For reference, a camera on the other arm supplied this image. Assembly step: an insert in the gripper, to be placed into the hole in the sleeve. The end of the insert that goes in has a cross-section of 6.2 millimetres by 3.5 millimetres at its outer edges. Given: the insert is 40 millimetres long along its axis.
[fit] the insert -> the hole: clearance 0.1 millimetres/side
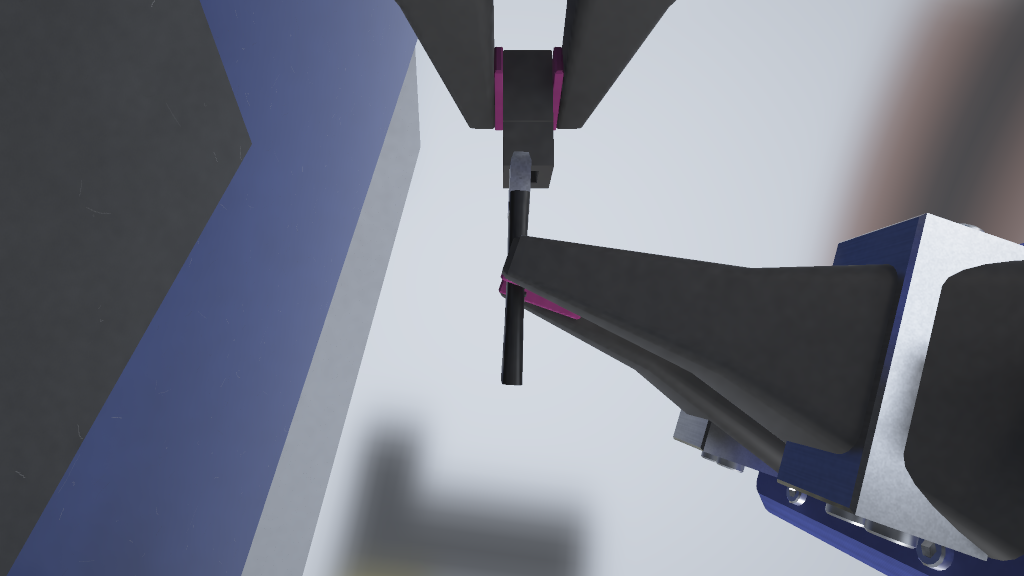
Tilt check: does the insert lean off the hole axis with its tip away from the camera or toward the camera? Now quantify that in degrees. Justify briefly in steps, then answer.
If it were straight, the insert would be seen about 66° from end-on
It's seen about 71° from end-on
Its back end leans 71 - 66 = 5° away from the camera, so its tip points toward the camera
Final answer: toward, 5 degrees
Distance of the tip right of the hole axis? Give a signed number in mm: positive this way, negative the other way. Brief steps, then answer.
Tip at (520, 155), hole at (527, 177)
Gap along the axis ≈ 0.3 mm
Pushed straight in, it lands at (520, 154)
Its miss has a component of 6.5 px left
Scale that way ≈ 5.31 px/mm
Offset = 6.5 / 5.31 = 1.2 mm
Final answer: -1.2
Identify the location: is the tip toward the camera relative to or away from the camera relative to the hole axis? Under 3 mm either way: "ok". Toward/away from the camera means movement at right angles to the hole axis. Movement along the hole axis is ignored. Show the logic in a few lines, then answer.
Tip at (520, 155), hole at (527, 177)
Gap along the axis ≈ 0.3 mm
Pushed straight in, it lands at (520, 154)
Its miss has a component of 23.4 px toward the camera
Scale that way ≈ 2.08 px/mm
Offset = 23.4 / 2.08 = 11.2 mm
Final answer: toward
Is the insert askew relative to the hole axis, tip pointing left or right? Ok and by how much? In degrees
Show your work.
Tip at (520, 155)
30 mm back along its center line: (513, 324)
If it were straight, that would be at (521, 323)
The difference has a component of 8.4 px left
At about 5.86 px/mm, that's 8.4 / 5.86 = 1.4 mm
Its back end leans asin(1.4 / 30) = 3° that way, so its tip points right
Final answer: right, 3 degrees
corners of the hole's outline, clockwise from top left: (518, 171), (537, 171), (535, 183), (517, 183)
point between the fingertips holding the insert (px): (505, 268)
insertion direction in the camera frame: [0.00, -0.98, 0.17]
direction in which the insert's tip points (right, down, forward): [0.04, -0.99, 0.09]
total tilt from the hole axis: 5 degrees
